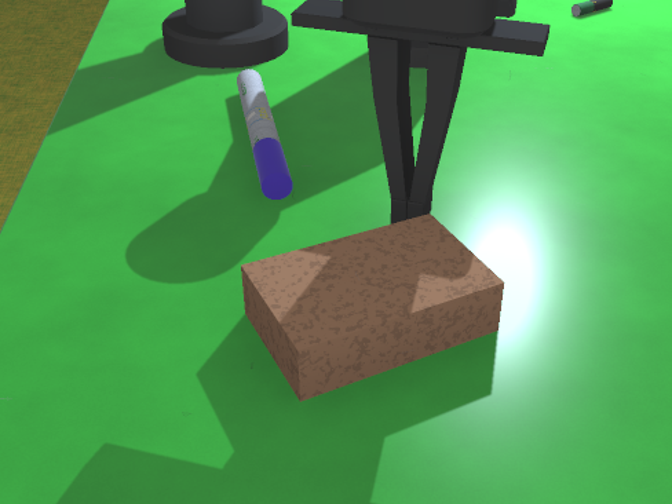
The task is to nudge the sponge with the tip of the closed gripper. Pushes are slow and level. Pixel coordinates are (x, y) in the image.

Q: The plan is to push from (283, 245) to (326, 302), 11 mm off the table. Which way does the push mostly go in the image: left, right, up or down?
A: down

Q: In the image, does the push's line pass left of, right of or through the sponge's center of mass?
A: Left of it

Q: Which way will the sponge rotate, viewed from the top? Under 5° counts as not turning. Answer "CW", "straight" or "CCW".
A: CCW
